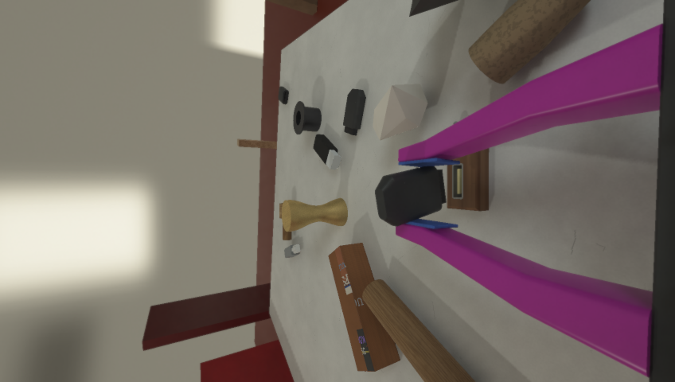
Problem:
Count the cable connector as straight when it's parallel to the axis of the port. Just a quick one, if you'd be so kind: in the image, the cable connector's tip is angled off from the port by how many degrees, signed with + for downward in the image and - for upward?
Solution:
-10°
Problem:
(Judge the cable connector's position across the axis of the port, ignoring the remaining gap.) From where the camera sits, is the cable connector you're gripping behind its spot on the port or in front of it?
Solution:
In front
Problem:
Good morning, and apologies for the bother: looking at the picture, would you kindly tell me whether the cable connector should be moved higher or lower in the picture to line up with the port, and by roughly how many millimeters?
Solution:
Higher, by 2.4 mm
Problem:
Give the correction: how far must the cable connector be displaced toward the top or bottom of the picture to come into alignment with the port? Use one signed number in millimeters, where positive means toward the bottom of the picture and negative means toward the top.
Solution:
-2.4 mm
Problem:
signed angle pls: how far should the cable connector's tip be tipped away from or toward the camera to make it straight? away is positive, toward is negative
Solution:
-2°
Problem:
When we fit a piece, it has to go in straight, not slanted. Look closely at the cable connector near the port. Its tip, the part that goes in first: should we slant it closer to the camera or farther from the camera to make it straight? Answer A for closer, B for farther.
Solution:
A
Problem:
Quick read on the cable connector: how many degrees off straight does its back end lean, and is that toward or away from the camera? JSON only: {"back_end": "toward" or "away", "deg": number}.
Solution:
{"back_end": "toward", "deg": 2}
